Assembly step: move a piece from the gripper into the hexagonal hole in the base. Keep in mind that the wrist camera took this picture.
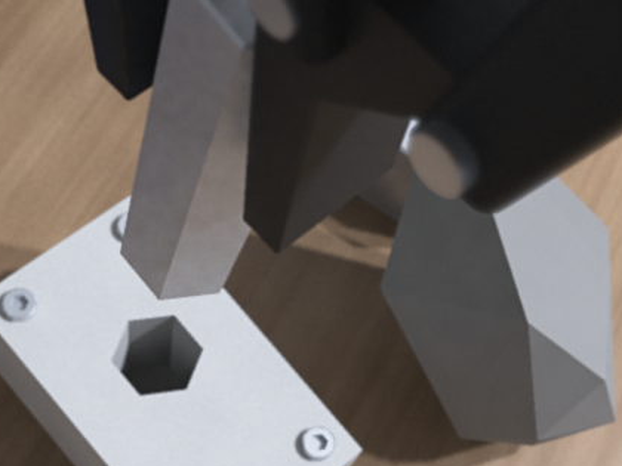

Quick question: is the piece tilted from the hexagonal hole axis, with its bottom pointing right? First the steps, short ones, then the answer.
Bottom at (180, 247)
50 mm back along its center line: (242, 64)
If it were straight, that would be at (203, 17)
The difference has a component of 43.3 px right
At about 11.31 px/mm, that's 43.3 / 11.31 = 3.8 mm
Its top leans asin(3.8 / 50) = 4° that way, so its bottom points left
Answer: No
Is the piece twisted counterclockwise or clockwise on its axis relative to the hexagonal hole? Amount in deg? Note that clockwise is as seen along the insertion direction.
Counterclockwise, 1°
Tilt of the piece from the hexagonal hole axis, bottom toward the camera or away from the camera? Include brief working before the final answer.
Bottom at (180, 247)
50 mm back along its center line: (242, 64)
If it were straight, that would be at (203, 17)
The difference has a component of 39.8 px toward the camera
At about 9.64 px/mm, that's 39.8 / 9.64 = 4.1 mm
Its top leans asin(4.1 / 50) = 5° that way, so its bottom points away from the camera
Answer: Away
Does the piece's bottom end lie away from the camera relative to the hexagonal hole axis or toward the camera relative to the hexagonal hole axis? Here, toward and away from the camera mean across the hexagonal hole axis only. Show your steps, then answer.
Bottom at (180, 247), hexagonal hole at (157, 354)
Gap along the axis ≈ 53.3 mm
Pushed straight in, it lands at (167, 376)
Its miss has a component of 20.9 px toward the camera
Scale that way ≈ 5.54 px/mm
Offset = 20.9 / 5.54 = 3.8 mm
Answer: Toward
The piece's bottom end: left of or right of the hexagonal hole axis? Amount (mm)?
Right, 2.0 mm
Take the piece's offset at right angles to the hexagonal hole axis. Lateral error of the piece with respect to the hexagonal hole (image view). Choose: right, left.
Right
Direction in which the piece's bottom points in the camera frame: [-0.24, 0.22, 0.95]
